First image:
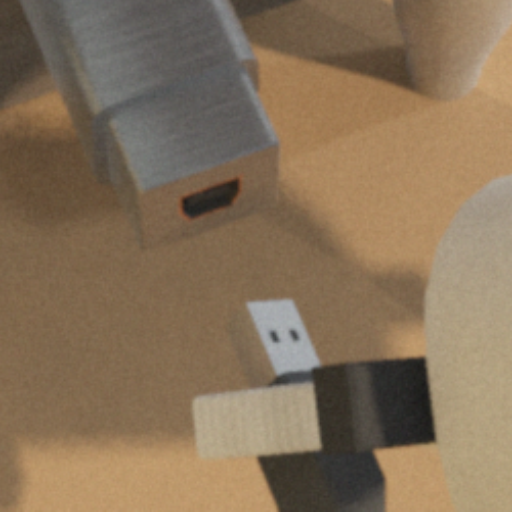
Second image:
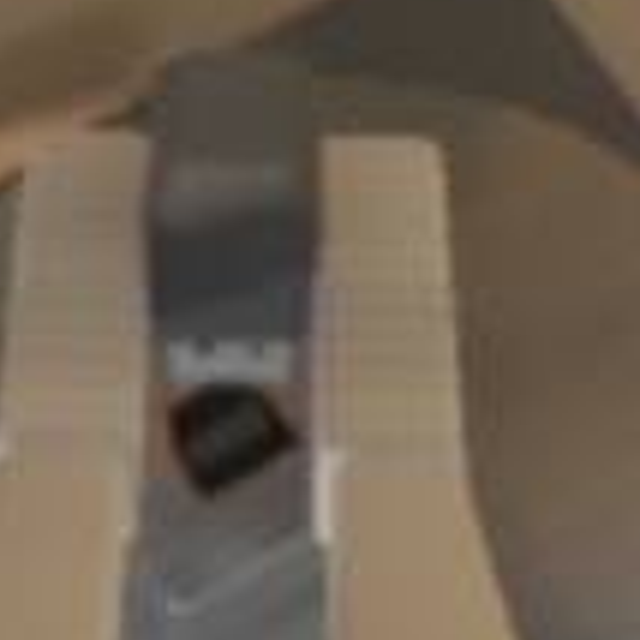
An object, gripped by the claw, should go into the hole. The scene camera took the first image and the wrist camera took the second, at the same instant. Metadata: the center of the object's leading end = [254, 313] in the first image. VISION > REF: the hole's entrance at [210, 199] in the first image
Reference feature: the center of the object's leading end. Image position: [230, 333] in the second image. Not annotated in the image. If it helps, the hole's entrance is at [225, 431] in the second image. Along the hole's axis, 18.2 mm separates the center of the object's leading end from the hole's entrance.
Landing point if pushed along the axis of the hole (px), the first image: [205, 202]

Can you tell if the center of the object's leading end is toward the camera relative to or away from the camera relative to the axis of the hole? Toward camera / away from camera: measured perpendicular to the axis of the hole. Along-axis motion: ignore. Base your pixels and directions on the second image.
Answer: Away

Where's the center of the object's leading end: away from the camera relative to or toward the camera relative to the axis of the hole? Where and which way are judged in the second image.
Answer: Away
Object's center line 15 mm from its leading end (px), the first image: [295, 410]

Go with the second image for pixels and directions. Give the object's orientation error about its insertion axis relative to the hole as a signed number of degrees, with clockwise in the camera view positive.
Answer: 32.9°
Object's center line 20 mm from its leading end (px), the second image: [233, 212]
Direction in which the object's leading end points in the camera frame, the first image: [-0.33, -0.80, 0.51]
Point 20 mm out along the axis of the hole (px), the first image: [265, 322]
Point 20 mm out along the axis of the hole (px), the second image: [223, 331]
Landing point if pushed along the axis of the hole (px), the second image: [232, 422]
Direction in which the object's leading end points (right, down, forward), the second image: [-0.02, 0.50, 0.87]
